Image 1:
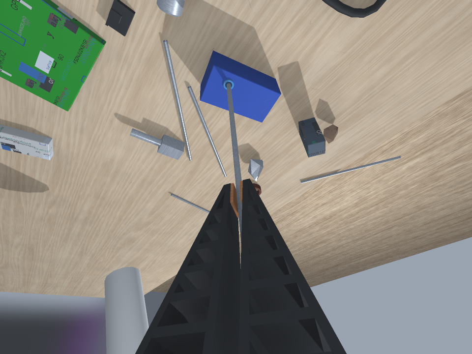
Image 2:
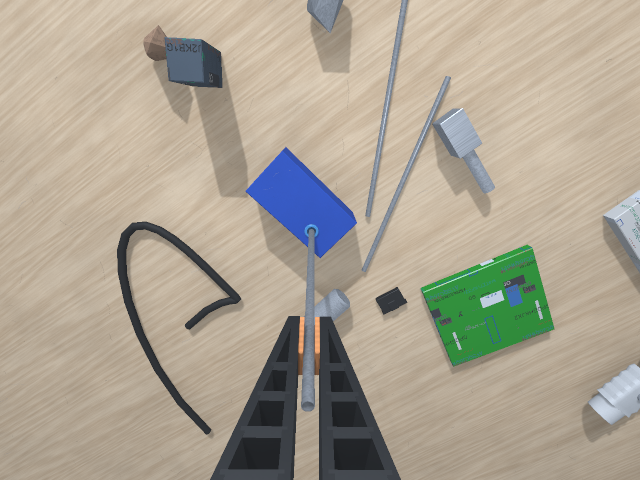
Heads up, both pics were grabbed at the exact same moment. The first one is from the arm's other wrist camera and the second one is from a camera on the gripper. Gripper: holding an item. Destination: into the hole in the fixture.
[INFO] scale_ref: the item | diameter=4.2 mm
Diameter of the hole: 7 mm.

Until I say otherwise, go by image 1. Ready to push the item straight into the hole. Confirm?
Yes. It's lined up and straight, so push it straight in.
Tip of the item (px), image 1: [228, 85]
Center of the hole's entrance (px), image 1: [228, 85]
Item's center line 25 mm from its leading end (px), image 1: [230, 99]
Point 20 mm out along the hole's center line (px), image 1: [229, 96]
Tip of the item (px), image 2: [311, 231]
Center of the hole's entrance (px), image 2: [311, 231]
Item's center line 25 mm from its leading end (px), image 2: [311, 243]
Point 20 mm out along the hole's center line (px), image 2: [311, 240]
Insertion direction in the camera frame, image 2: [-0.02, -0.34, 0.94]
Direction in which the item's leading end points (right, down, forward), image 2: [-0.02, -0.34, 0.94]
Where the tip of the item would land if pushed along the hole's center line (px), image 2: [311, 231]
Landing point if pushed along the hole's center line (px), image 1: [228, 85]

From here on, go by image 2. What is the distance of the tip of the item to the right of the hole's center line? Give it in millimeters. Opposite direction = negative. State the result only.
0.0
